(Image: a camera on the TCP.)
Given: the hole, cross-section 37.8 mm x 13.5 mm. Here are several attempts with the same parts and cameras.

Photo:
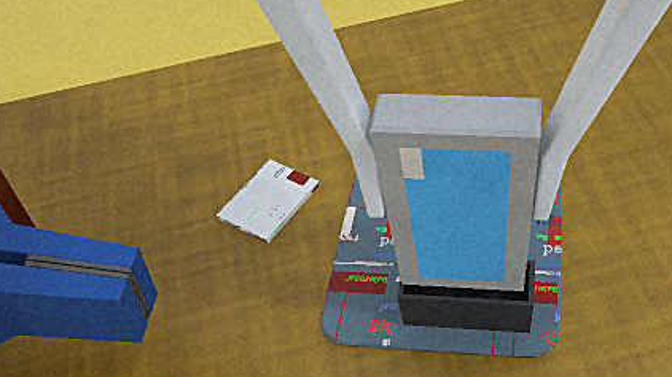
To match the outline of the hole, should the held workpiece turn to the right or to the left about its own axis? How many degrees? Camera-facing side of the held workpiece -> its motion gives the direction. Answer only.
0 degrees
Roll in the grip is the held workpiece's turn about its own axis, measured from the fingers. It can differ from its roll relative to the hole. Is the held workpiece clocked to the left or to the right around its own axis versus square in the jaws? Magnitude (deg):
5 degrees left
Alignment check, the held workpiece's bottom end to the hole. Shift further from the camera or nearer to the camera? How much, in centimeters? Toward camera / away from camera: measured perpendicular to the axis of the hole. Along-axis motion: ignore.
0.04 cm nearer

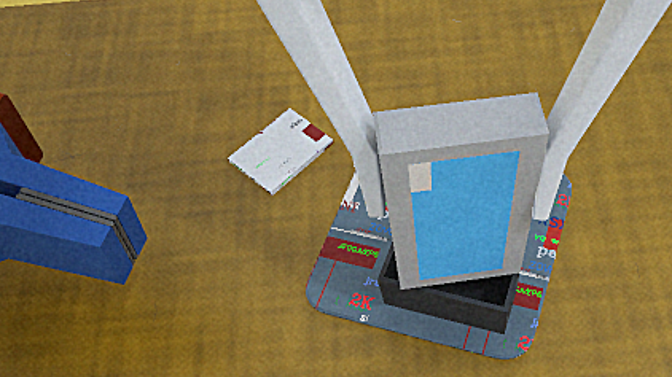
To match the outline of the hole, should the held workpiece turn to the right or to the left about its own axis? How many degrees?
25 degrees left
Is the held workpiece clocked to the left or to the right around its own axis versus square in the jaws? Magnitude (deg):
10 degrees right
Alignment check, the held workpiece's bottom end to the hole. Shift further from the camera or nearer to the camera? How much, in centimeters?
0.09 cm nearer

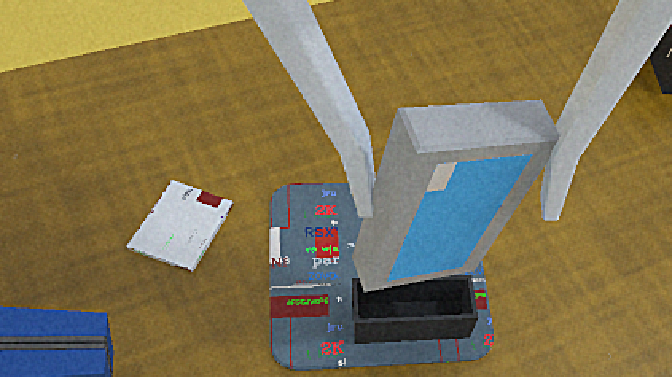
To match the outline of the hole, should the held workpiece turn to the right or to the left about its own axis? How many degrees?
15 degrees left
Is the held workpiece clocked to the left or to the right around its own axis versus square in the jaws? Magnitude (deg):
23 degrees right
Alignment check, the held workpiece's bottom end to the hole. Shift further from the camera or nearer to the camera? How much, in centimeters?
0.06 cm further

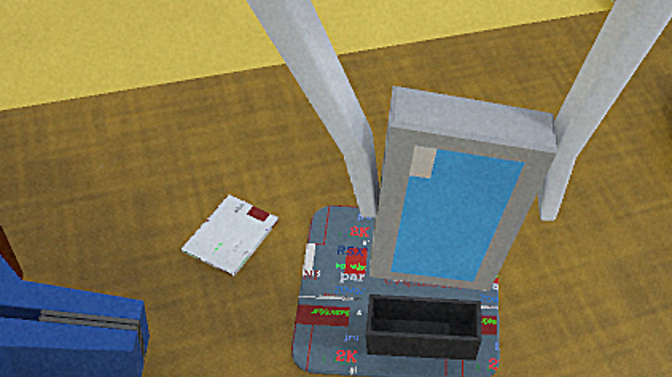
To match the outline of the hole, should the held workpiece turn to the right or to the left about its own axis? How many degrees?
0 degrees
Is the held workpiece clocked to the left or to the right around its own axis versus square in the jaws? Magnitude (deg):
0 degrees
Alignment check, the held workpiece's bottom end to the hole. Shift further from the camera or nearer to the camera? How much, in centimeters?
0.34 cm further

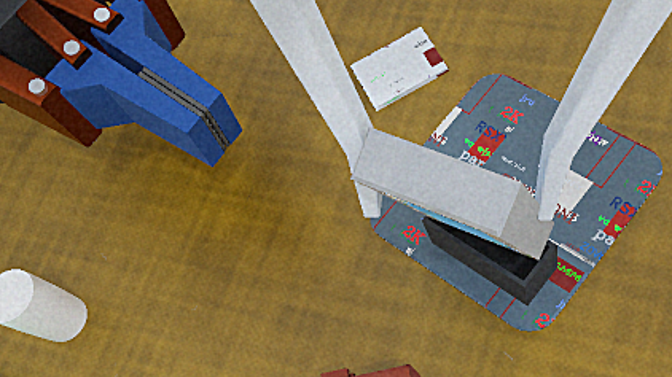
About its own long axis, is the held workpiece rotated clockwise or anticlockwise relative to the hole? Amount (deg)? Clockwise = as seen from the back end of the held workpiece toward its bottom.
11 degrees anticlockwise
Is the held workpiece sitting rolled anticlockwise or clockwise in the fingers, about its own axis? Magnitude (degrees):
22 degrees clockwise
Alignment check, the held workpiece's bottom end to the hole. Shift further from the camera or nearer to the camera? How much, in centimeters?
0.10 cm nearer

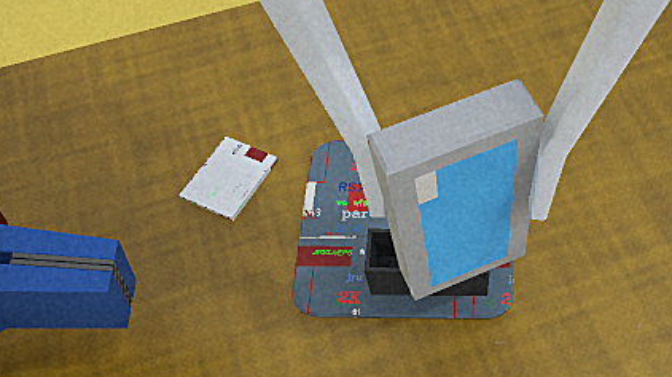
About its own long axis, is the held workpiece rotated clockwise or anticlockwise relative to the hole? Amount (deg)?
25 degrees anticlockwise
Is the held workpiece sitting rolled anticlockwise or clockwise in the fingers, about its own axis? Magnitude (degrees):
25 degrees anticlockwise
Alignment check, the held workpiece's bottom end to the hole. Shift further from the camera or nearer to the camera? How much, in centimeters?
1.28 cm further

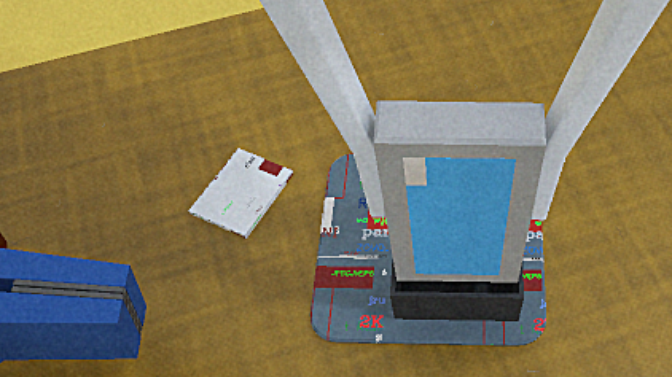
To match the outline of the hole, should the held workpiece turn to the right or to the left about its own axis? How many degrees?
0 degrees
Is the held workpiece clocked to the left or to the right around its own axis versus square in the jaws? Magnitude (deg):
0 degrees
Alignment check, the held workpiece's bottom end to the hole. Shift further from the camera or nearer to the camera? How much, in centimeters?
0.00 cm

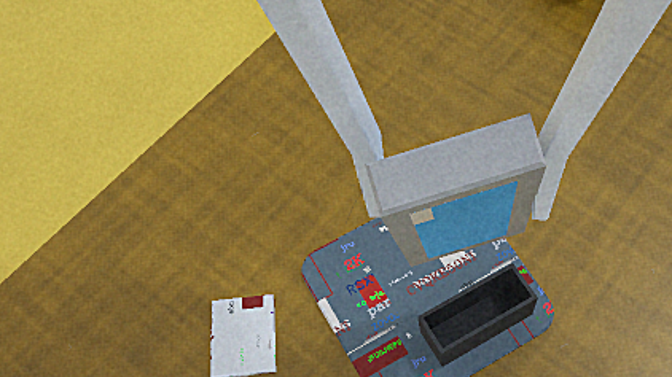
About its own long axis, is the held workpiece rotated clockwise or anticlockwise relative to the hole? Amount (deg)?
15 degrees clockwise
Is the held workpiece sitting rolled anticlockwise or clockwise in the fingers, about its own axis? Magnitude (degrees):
18 degrees anticlockwise
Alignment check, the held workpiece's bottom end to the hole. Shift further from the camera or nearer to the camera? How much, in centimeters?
0.93 cm nearer
